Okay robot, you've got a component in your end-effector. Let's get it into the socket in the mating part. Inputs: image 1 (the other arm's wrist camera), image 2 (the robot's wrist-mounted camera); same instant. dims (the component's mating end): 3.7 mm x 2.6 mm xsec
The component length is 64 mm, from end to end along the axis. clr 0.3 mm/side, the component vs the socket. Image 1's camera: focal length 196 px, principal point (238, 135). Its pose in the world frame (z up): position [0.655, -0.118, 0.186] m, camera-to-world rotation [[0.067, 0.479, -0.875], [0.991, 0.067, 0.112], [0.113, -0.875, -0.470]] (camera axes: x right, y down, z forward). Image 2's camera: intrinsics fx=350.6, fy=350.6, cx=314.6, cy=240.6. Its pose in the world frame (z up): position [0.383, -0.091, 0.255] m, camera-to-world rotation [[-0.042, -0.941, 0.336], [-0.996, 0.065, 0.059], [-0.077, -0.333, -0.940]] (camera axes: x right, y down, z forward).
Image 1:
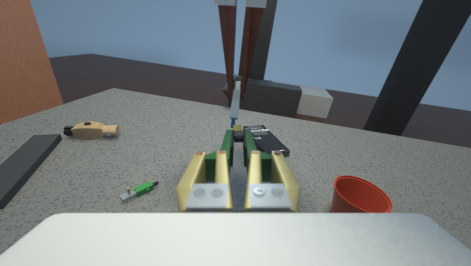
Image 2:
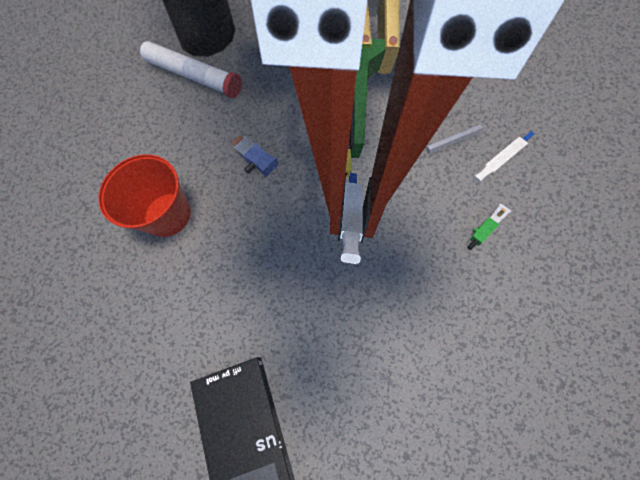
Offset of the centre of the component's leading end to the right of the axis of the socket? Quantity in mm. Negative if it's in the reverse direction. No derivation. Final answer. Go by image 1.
-5
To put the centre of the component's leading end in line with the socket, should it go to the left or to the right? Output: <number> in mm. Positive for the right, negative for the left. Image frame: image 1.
5
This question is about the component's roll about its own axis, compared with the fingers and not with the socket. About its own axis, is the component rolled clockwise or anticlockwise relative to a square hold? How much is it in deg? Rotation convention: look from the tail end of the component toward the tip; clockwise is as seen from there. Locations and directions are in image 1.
Unclear from this view: probably between 54° clockwise and 3° anticlockwise. I'd look again from closer, or from another side.
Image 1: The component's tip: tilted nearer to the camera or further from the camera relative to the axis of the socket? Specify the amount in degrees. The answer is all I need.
further, 30°
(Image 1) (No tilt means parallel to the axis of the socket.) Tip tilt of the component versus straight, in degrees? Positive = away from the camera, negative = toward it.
+30°
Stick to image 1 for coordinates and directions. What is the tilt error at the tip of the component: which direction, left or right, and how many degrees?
Left, 11°
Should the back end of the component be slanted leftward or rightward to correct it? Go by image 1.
It should be slanted leftward.
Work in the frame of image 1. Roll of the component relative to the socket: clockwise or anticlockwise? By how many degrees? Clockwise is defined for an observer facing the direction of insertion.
Unclear from this view: somewhere between 35° clockwise and 21° anticlockwise. I'd look again from closer, or from another side.
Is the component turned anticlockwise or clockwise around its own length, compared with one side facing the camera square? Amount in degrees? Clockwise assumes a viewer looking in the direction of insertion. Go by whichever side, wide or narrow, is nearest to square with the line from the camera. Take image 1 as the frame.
Hard to tell from this view: somewhere between 58° clockwise and 15° anticlockwise. I'd look again from closer, or from another side.
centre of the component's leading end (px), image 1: (232, 127)
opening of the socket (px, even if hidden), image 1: (237, 128)
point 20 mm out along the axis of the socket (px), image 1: (236, 119)
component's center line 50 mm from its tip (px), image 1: (237, 91)
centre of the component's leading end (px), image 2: (353, 175)
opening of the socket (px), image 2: (343, 174)
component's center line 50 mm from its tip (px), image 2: (351, 235)
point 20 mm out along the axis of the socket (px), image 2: (346, 209)
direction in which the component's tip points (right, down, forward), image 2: [0.10, -0.62, 0.78]
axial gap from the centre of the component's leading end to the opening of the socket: 1 mm
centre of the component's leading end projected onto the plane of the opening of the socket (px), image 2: (352, 173)
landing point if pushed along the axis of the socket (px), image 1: (232, 127)
